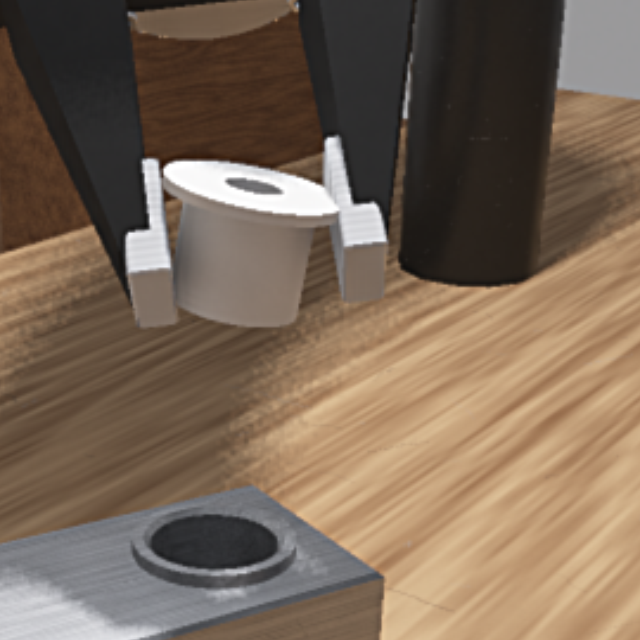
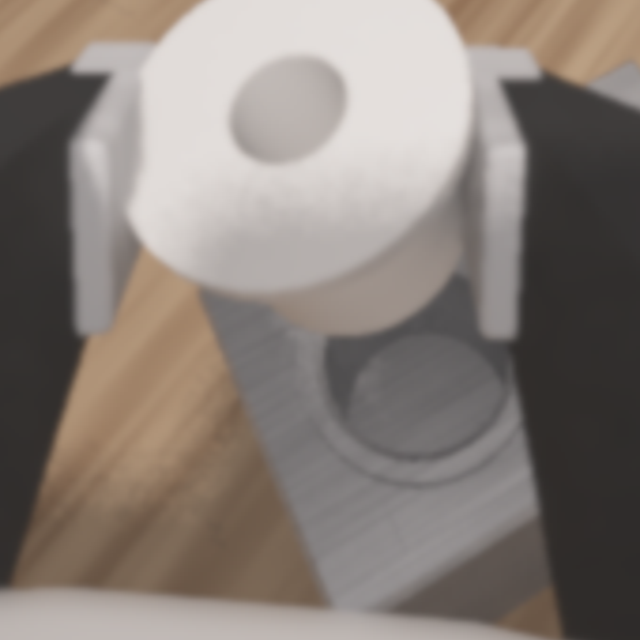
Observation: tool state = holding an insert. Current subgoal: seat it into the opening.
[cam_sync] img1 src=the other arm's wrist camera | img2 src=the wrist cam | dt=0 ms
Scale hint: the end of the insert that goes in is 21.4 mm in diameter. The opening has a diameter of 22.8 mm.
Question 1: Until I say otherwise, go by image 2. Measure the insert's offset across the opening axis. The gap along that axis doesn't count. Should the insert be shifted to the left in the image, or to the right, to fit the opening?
It should be shifted to the right.
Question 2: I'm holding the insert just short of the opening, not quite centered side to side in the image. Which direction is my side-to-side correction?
Rightward.
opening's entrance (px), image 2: (414, 349)
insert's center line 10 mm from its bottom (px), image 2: (322, 164)
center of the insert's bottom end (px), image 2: (354, 215)
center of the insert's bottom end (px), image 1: (232, 304)
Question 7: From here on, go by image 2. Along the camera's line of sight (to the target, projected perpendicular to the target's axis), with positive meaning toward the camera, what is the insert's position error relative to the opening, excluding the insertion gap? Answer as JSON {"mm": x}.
{"mm": 1.6}
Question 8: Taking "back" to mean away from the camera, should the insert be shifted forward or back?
back
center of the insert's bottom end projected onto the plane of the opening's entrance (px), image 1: (228, 531)
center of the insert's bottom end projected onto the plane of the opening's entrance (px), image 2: (393, 368)
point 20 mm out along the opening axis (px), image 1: (215, 431)
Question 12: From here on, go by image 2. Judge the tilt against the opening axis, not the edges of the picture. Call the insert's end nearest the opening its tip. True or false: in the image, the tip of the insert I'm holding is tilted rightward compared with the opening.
True
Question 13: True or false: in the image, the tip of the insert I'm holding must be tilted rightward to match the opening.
False
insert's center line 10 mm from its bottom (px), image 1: (243, 245)
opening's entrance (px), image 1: (214, 536)
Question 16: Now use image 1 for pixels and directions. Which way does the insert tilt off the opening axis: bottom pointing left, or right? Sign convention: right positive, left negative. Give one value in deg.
-9.0
